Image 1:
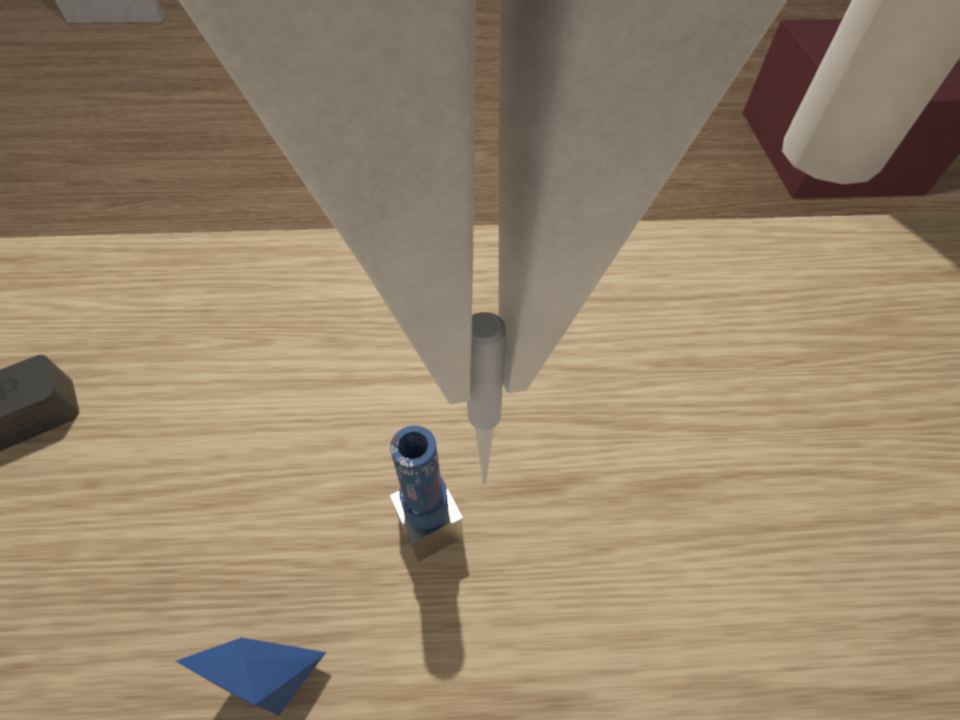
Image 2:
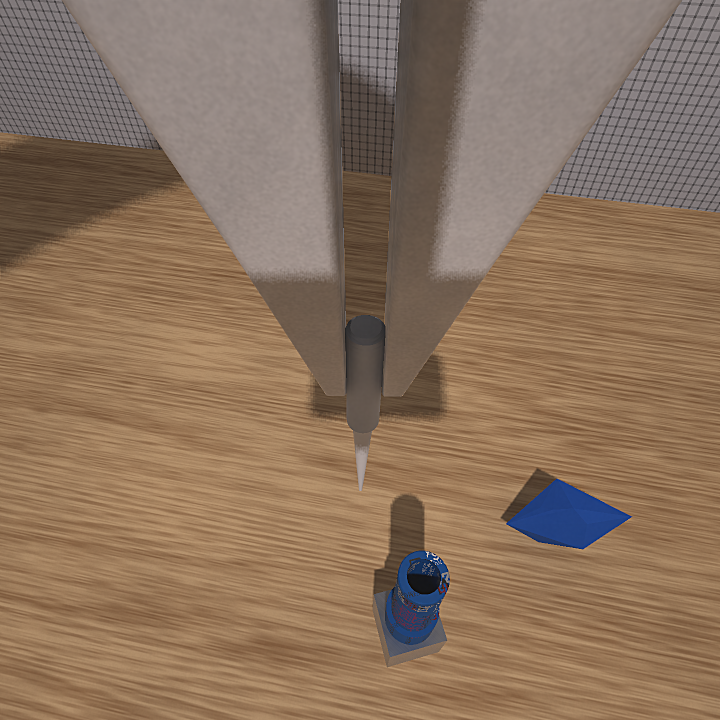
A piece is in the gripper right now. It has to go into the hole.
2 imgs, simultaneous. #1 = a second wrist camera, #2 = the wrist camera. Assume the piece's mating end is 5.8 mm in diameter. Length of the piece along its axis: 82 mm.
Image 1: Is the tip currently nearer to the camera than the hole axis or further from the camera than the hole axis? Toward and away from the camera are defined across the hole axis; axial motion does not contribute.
Nearer
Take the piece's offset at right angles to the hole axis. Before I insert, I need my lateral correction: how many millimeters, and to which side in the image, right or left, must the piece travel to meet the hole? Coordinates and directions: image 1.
22.9 mm, left
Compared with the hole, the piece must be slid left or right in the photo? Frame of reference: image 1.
Left
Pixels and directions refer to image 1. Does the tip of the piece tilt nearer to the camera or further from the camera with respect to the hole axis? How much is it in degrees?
0.6° further
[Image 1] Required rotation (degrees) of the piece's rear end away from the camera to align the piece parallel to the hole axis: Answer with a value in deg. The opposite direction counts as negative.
0.6
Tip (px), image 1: (484, 482)
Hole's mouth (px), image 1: (413, 445)
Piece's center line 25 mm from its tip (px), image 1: (484, 448)
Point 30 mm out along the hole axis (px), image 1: (403, 402)
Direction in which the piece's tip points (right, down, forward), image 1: [0.01, 0.57, 0.82]
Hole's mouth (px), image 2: (423, 576)
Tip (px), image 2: (360, 489)
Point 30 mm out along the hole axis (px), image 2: (434, 546)
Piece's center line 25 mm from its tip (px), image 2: (361, 454)
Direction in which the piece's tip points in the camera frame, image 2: [-0.01, 0.61, 0.79]
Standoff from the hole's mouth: 11.8 mm
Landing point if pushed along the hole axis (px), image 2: (360, 503)
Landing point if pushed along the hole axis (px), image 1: (484, 496)
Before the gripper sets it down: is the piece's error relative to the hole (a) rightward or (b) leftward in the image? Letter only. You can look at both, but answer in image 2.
b
